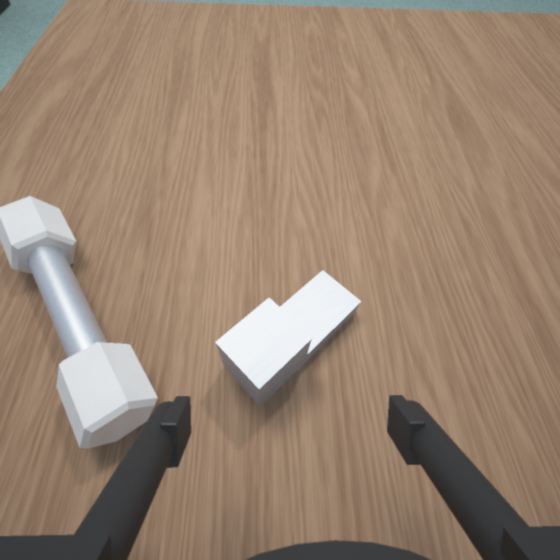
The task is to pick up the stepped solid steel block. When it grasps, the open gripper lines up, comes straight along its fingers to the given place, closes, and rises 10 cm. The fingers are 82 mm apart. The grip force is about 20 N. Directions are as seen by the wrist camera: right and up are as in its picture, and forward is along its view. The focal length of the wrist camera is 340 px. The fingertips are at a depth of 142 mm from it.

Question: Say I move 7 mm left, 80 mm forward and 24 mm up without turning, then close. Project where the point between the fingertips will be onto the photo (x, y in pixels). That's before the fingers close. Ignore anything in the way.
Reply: (275, 329)

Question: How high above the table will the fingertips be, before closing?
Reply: 33 mm

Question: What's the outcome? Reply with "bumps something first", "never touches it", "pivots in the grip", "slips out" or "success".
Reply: success

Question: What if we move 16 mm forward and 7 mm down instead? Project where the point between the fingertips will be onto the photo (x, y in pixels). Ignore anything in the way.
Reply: (289, 415)

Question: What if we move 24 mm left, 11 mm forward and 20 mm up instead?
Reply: (237, 359)
